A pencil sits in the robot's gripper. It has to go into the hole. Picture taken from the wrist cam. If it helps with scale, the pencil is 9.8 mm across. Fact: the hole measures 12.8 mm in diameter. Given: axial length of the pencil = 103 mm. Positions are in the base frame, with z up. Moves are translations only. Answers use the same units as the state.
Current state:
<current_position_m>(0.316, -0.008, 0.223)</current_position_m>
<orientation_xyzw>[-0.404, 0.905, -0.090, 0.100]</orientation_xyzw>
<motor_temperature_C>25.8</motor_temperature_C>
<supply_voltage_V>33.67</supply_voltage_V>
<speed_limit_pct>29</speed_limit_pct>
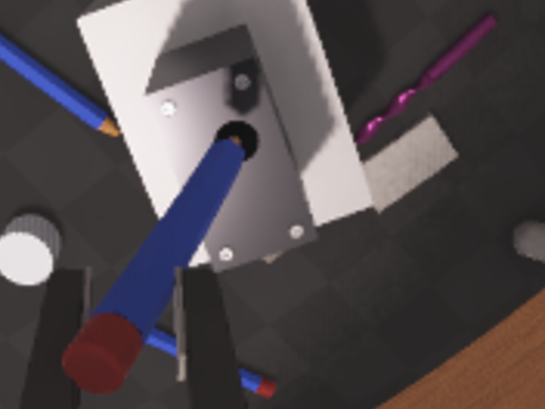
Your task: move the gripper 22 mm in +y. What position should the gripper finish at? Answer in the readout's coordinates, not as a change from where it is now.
(0.316, 0.014, 0.223)
